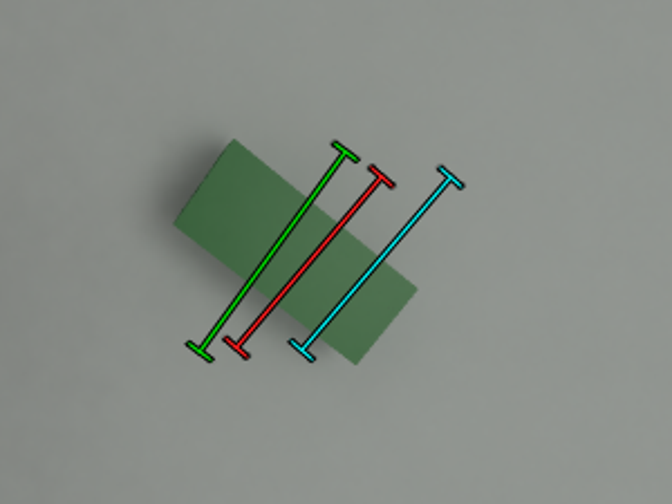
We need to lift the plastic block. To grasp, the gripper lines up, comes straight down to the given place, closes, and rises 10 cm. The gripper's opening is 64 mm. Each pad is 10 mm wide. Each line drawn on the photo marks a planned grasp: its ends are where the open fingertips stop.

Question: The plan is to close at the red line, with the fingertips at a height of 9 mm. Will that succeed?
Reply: Yes
